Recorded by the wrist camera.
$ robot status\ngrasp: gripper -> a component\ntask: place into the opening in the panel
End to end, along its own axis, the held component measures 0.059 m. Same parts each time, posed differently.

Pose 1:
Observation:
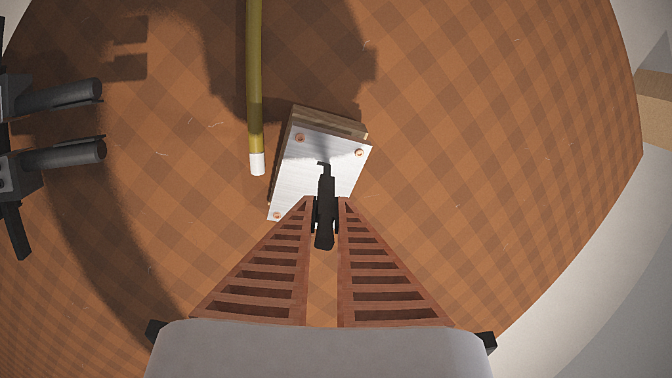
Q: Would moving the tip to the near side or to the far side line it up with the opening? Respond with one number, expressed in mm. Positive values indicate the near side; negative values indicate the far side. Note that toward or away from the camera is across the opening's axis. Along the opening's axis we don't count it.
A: 0.8
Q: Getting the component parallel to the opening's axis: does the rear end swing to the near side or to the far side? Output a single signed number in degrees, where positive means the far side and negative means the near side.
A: 3
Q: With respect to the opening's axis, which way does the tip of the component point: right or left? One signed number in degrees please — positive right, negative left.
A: 5
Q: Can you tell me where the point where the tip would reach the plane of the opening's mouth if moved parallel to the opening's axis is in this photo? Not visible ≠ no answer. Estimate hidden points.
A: (327, 164)
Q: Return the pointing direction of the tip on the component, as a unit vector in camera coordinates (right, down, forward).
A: [0.00, -0.57, 0.82]
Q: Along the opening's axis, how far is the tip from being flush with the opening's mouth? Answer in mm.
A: 0.3 mm

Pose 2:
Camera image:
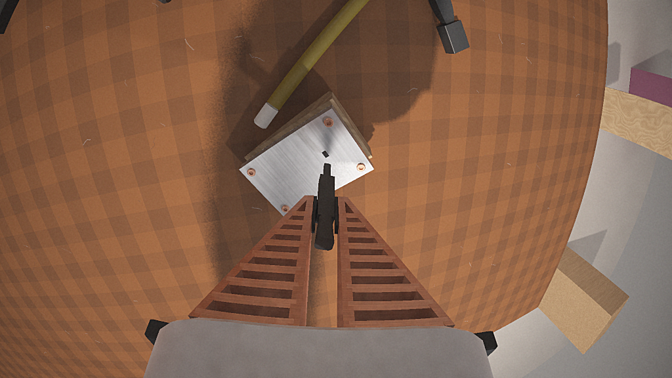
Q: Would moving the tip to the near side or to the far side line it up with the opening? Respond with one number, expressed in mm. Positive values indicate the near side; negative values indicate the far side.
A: 2.9
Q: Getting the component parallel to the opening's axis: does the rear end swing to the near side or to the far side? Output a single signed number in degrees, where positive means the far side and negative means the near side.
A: 0
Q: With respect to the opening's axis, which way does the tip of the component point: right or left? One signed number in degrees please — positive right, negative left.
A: 0
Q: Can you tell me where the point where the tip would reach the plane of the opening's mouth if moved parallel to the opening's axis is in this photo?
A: (327, 158)
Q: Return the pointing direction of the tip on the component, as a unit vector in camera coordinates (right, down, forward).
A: [0.00, -0.57, 0.82]
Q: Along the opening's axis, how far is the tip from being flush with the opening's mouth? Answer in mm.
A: 5.9 mm

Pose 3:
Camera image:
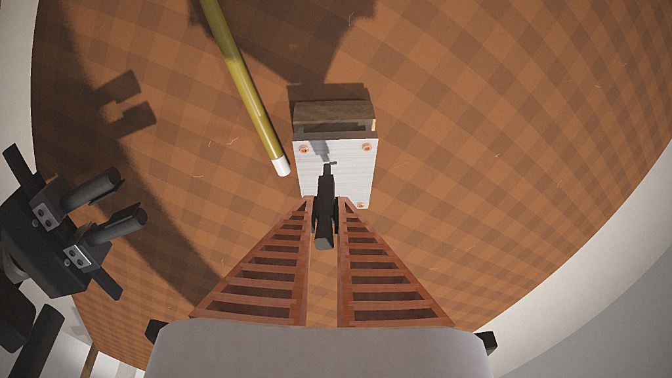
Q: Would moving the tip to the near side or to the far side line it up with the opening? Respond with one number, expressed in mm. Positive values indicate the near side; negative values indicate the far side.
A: -1.2
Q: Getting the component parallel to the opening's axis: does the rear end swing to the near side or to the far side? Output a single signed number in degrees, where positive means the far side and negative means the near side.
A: 19
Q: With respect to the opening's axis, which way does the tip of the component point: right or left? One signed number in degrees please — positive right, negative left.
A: 2
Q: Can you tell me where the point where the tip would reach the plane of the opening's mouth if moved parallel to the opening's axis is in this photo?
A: (327, 161)
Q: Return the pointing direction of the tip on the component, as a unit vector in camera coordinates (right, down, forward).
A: [0.00, -0.57, 0.82]
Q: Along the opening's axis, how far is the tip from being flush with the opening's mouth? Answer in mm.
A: 1.8 mm

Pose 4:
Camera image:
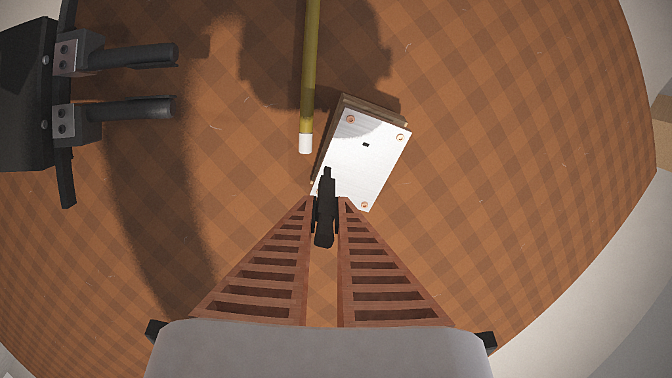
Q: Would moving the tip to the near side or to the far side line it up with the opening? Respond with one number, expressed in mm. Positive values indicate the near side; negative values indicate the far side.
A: 0.6
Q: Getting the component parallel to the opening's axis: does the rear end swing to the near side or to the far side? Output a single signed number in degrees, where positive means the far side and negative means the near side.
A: 3
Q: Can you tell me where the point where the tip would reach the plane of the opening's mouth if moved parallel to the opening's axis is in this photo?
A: (328, 148)
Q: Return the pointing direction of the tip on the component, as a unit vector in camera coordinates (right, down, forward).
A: [0.00, -0.53, 0.85]
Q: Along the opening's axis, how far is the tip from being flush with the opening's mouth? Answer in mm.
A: 22.4 mm

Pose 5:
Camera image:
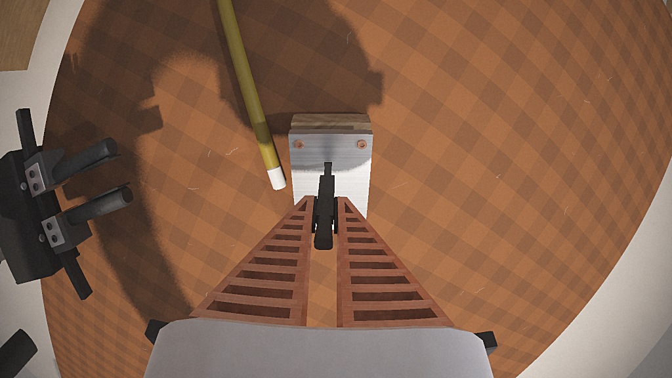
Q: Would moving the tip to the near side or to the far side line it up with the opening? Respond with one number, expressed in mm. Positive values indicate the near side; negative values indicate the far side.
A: 0.1
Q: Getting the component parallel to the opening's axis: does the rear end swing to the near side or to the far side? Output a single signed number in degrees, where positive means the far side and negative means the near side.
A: 0
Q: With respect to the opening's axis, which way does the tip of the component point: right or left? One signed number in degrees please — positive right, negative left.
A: 1
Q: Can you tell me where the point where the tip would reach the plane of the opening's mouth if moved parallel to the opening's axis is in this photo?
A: (328, 164)
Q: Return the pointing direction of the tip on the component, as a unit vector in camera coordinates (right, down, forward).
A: [0.01, -0.57, 0.82]
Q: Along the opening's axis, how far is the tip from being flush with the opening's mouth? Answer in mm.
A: 0.2 mm

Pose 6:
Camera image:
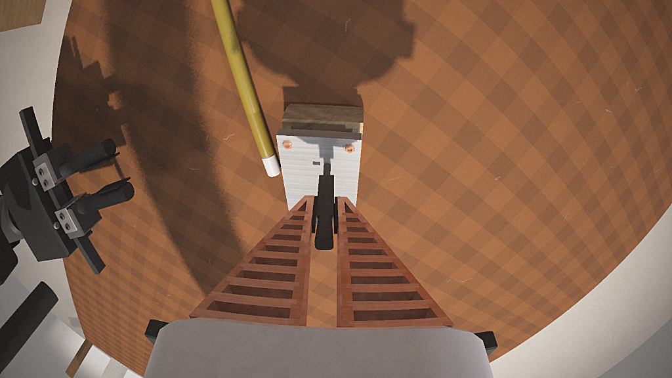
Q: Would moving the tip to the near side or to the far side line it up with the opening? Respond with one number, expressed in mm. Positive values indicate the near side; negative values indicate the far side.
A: -1.1
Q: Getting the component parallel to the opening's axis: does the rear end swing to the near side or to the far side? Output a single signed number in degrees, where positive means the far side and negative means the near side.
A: 13
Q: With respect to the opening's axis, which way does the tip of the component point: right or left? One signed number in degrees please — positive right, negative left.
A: -3
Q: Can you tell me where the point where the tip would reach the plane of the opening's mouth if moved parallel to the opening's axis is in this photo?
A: (327, 163)
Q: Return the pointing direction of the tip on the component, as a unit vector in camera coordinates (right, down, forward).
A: [0.00, -0.57, 0.82]
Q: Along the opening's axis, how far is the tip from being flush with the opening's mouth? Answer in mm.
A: 0.4 mm

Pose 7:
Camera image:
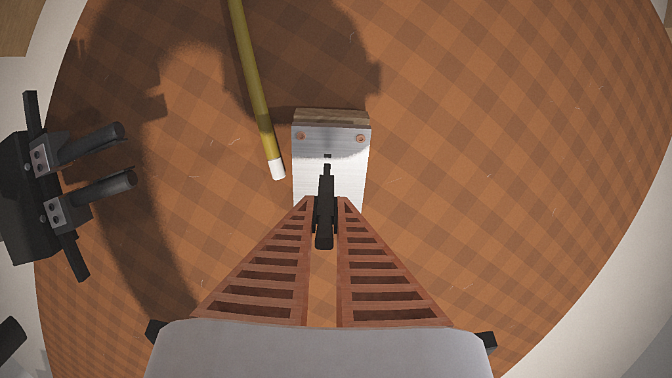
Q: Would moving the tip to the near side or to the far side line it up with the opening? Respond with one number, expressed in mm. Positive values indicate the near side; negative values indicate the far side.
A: 0.0
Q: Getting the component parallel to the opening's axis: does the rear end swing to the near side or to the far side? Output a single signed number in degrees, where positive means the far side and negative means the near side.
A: 0
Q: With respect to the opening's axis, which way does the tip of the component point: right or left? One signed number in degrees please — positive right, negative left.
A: 0
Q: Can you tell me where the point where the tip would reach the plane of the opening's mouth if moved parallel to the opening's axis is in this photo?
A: (327, 156)
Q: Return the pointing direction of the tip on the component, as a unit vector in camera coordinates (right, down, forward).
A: [0.00, -0.57, 0.82]
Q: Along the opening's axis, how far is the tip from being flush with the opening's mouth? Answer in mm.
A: 9.4 mm

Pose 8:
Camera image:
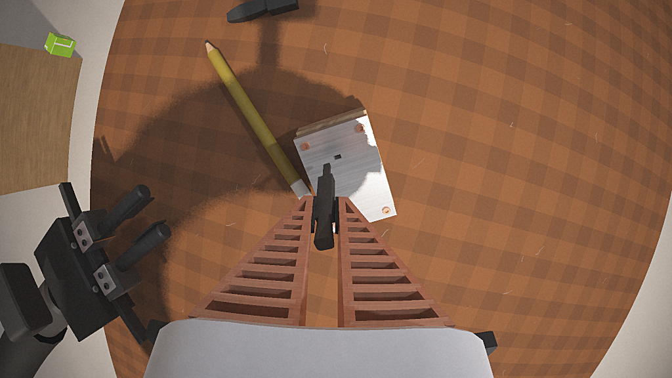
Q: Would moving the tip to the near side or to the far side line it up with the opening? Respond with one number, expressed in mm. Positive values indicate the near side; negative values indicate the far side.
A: 1.1
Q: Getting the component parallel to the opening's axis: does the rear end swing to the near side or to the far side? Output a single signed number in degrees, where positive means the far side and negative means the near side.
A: -9
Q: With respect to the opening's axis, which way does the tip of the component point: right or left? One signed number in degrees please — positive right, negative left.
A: -2
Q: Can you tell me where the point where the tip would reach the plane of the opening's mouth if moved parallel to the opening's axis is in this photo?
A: (328, 157)
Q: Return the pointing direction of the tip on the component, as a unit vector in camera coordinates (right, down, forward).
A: [0.00, -0.57, 0.82]
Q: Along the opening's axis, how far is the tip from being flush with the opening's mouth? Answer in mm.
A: 10.3 mm
